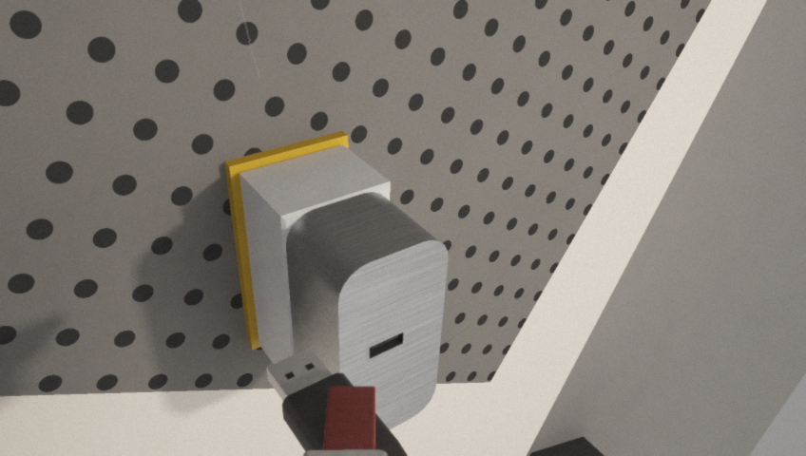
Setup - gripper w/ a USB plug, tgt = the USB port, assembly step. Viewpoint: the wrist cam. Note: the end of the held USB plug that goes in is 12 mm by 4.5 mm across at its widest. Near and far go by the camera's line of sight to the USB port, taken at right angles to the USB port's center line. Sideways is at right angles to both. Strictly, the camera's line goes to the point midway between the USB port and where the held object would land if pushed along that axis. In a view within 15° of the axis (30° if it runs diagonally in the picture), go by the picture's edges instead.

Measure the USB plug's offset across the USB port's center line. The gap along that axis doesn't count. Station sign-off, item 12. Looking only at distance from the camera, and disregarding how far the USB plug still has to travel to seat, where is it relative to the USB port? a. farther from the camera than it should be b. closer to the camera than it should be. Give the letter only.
b
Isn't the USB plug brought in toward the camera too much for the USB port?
Yes
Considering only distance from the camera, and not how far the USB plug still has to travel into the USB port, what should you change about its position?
Move it farther from the camera
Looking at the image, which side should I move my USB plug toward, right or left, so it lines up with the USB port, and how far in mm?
Right, 22.6 mm
